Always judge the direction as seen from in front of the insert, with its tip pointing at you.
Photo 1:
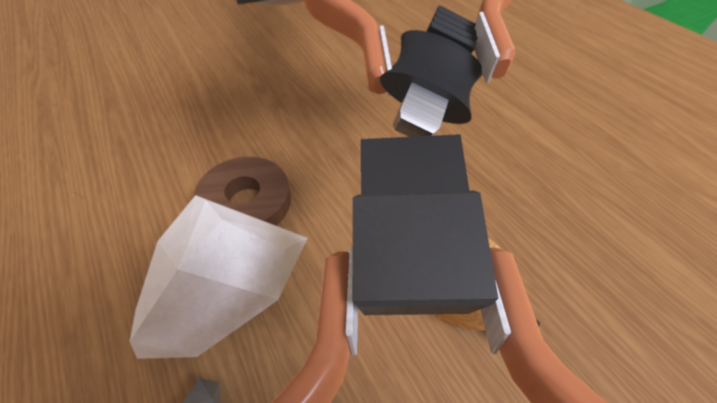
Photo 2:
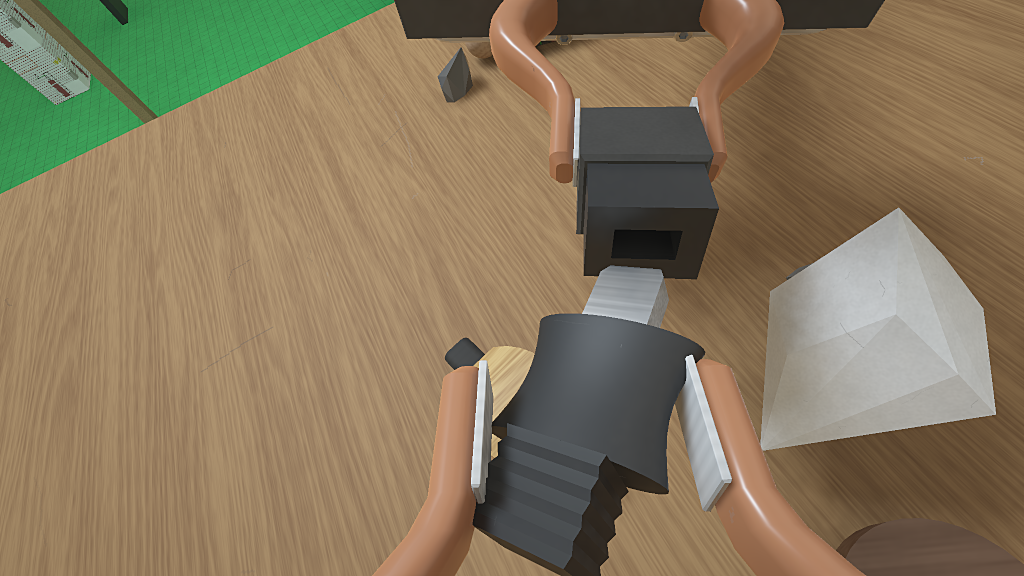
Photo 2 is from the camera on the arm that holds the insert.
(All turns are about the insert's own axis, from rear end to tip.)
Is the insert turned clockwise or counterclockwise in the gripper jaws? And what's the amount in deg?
21° clockwise
